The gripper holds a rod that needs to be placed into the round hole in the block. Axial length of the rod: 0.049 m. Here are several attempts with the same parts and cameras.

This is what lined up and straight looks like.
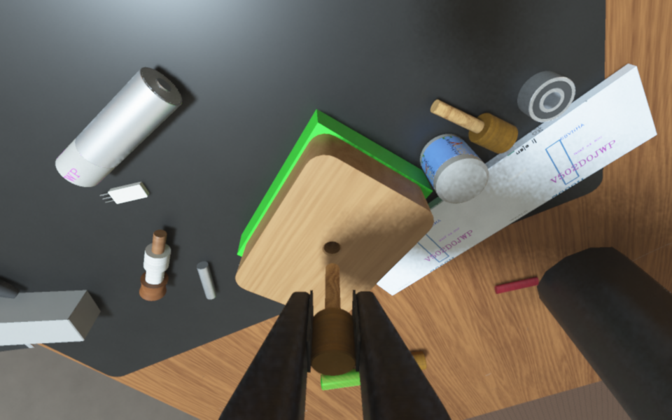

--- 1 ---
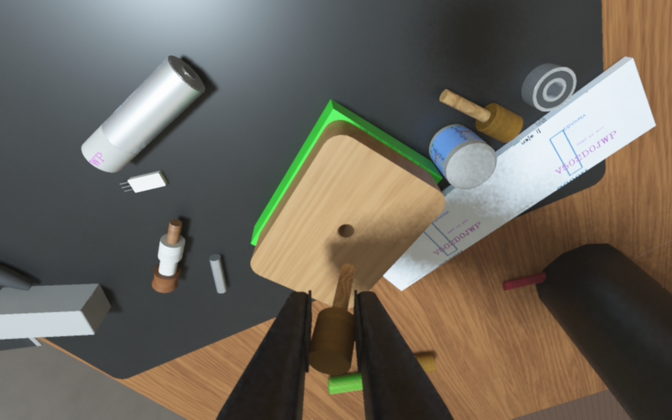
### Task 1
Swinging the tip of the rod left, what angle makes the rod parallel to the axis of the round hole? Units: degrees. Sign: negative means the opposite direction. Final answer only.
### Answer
12
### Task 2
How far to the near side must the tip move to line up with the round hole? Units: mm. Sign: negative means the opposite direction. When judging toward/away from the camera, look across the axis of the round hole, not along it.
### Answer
5.8
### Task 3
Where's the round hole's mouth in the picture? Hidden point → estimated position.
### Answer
(346, 231)
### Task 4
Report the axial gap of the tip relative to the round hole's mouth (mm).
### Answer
23.0 mm

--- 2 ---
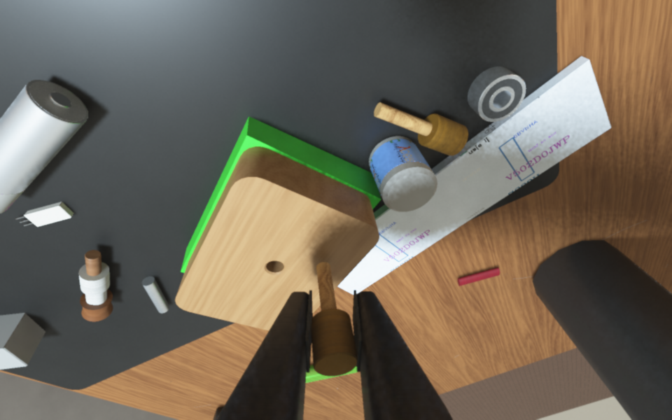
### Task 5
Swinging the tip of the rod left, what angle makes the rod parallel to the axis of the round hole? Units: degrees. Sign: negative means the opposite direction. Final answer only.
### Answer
-2
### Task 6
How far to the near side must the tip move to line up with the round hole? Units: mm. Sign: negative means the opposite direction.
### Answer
-3.7
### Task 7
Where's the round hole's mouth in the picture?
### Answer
(275, 267)
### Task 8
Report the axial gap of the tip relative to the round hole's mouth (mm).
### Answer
3.0 mm

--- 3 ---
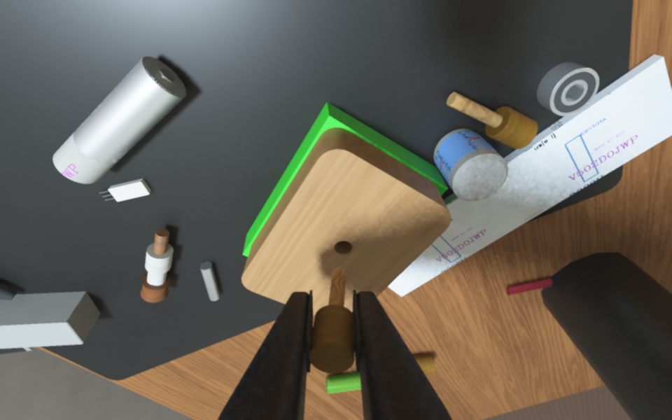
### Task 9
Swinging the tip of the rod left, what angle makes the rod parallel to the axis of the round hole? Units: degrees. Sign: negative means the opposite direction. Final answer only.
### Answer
5
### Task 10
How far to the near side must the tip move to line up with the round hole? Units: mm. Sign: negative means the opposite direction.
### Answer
7.9
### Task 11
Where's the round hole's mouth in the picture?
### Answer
(343, 248)
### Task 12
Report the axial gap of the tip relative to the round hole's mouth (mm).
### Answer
8.5 mm

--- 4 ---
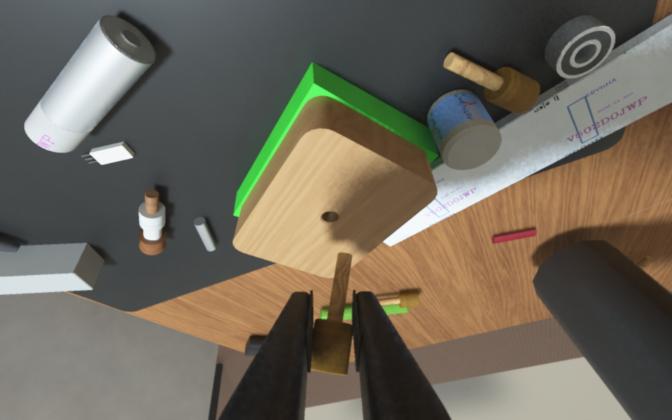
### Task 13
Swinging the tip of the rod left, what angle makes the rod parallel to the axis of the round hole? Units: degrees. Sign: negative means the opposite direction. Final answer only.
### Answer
10
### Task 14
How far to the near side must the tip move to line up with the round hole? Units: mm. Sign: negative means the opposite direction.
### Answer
-0.8
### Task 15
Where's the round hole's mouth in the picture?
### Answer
(330, 218)
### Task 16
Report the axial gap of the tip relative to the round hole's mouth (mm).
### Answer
23.0 mm

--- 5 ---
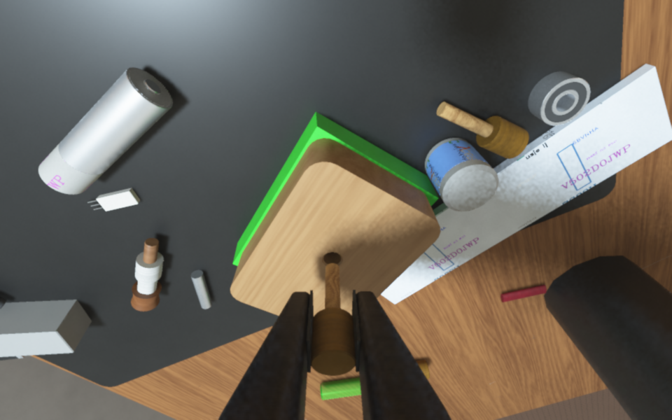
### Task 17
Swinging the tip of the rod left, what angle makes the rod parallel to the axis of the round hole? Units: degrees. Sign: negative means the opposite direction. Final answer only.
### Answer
0
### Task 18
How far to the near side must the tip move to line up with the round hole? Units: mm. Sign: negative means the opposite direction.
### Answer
1.9
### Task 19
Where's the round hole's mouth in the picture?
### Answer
(332, 259)
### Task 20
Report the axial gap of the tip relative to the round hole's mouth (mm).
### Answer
4.0 mm

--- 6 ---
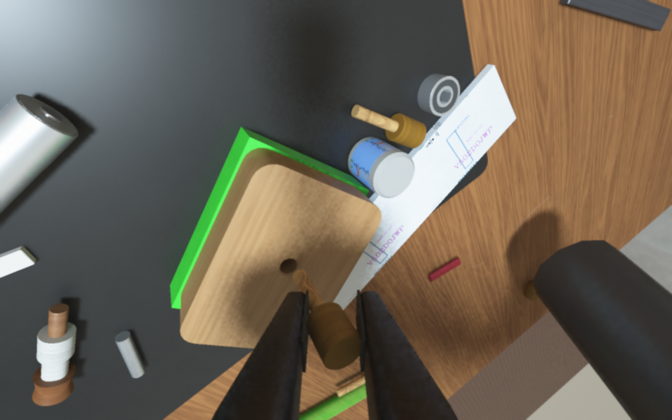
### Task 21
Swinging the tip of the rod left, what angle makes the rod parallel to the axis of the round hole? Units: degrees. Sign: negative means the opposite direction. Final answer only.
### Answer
-3
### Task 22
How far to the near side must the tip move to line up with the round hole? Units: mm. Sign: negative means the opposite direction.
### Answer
3.6
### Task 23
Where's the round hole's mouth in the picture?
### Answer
(289, 267)
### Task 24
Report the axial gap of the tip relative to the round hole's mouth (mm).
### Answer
4.5 mm

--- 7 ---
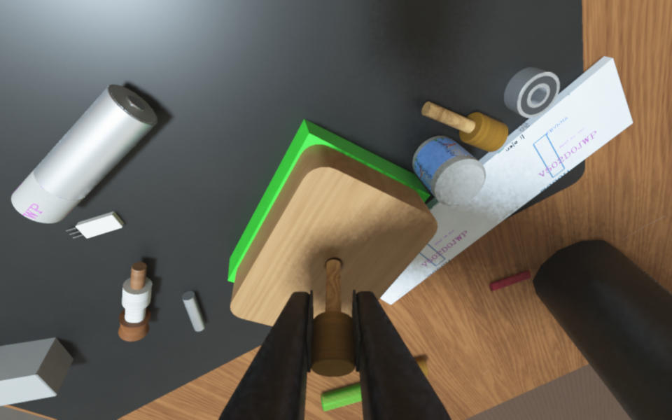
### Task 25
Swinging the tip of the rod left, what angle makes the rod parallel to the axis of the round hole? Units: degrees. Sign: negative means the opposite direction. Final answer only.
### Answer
9
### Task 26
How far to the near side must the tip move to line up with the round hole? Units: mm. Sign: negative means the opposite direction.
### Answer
-2.7
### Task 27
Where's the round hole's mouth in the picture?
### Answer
(334, 265)
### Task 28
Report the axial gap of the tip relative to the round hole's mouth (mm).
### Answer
2.0 mm
